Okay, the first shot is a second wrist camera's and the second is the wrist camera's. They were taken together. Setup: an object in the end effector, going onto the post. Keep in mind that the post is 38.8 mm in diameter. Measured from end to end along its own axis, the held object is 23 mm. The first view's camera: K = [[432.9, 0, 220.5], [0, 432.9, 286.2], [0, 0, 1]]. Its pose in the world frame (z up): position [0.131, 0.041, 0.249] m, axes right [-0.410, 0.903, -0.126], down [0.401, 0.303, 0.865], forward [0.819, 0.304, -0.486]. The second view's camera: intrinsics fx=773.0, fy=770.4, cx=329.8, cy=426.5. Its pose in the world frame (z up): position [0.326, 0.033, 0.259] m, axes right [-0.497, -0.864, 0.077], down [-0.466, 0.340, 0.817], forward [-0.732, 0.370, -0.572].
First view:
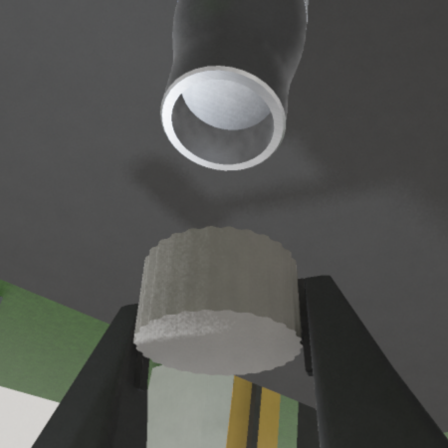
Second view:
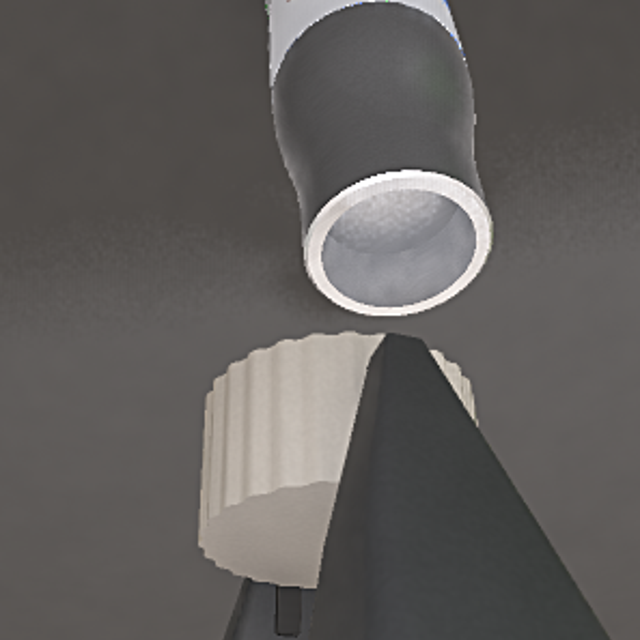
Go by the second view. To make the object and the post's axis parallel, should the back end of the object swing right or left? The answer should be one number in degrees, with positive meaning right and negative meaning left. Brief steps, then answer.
Leading end at x=339, y=411
10 mm back along its center line: x=341, y=465
If it were straight, that would be at x=344, y=462
The difference has a component of 3.4 px left
At about 6.28 px/mm, that's 3.4 / 6.28 = 0.5 mm
Its back end leans asin(0.5 / 10) = 3° that way, so its leading end points right
So: 3
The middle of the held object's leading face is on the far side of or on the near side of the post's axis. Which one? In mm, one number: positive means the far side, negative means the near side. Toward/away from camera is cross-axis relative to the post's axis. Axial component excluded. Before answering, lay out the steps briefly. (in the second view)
The second view: leading end at x=339, y=411, post at x=398, y=253
The first view: leading end at x=220, y=273, post at x=222, y=126
Let g be the gap along the axis, d the offset away from the second view's camera, and s the offset to the right in the second view
s ≈ -14.9 mm
In the second view it looks 23.3 mm out along the axis: 0.69 g + 0.73 d + 0.05 s = 23.3
In the first view it looks 39.4 mm out along the axis: 0.65 g - 0.6 d - 0.47 s = 39.4
Solving: g = 42.9 mm, d = -7.6 mm
So: -7.6
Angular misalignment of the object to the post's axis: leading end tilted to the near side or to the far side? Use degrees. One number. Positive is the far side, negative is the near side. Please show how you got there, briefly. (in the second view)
Leading end at x=339, y=411
10 mm back along its center line: x=341, y=465
If it were straight, that would be at x=344, y=462
The difference has a component of 2.8 px to the far side
At about 3.35 px/mm, that's 2.8 / 3.35 = 0.8 mm
Its back end leans asin(0.8 / 10) = 5° that way, so its leading end points to the near side
So: -5
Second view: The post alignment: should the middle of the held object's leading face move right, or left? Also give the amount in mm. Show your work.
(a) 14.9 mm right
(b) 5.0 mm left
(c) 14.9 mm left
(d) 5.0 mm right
Leading end at x=339, y=411, post at x=398, y=253
Gap along the axis ≈ 42.9 mm
Pushed straight on, it lands at x=321, y=237
Its miss has a component of 74.6 px left
Scale that way ≈ 4.99 px/mm
Offset = 74.6 / 4.99 = 14.9 mm
So: a
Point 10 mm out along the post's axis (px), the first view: x=218, y=149
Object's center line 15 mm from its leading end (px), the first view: x=218, y=320
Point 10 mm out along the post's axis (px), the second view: x=405, y=288
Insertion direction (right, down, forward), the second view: [-0.08, -0.82, 0.57]
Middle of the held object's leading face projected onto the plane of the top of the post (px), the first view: x=236, y=165
